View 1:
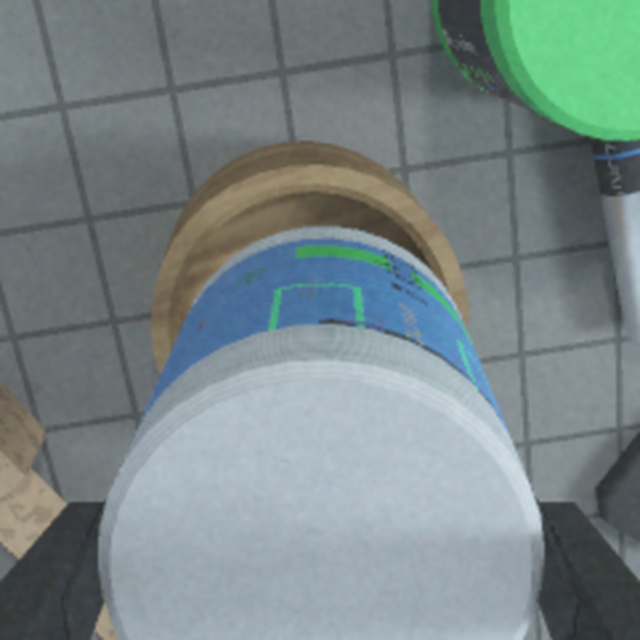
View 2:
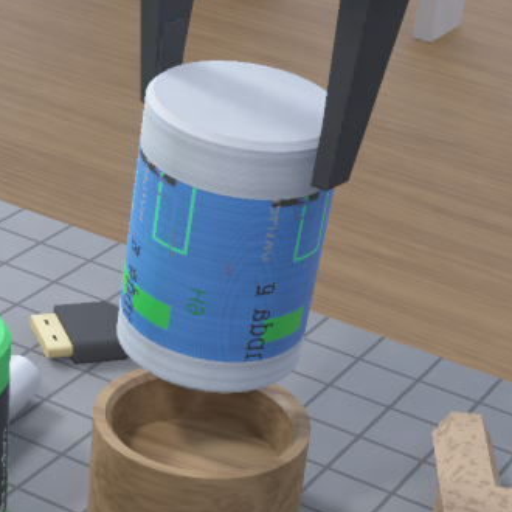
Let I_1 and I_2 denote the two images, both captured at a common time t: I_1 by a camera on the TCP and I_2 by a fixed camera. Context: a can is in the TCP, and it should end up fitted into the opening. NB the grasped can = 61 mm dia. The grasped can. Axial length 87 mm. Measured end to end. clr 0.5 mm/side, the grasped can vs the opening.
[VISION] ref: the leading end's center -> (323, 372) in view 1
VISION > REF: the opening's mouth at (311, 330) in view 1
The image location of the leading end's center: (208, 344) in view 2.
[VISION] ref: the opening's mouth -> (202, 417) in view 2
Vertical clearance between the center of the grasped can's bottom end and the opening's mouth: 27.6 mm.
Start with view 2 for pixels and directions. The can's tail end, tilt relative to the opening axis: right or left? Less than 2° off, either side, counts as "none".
Right
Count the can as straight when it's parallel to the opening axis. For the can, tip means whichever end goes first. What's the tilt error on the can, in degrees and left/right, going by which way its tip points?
3° left
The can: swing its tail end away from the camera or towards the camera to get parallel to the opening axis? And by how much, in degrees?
Away, 2°
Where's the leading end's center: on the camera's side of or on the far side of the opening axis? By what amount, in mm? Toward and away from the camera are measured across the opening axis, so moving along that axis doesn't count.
Far side, 1.3 mm
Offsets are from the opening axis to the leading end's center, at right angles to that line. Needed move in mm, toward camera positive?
1.3 mm
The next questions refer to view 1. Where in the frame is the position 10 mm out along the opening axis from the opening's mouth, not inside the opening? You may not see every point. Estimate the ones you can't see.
(313, 343)
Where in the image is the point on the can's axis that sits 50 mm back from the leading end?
(322, 469)
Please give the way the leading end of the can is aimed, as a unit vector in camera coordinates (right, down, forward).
[0.00, -0.44, 0.90]
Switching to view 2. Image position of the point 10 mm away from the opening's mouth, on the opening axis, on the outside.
(205, 391)
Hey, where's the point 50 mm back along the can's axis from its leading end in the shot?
(230, 209)
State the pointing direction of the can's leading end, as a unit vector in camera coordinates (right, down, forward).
[-0.14, 0.80, 0.58]
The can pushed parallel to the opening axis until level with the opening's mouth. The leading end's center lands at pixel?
(201, 414)
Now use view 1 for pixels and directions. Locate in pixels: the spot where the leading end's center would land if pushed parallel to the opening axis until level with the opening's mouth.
(316, 333)
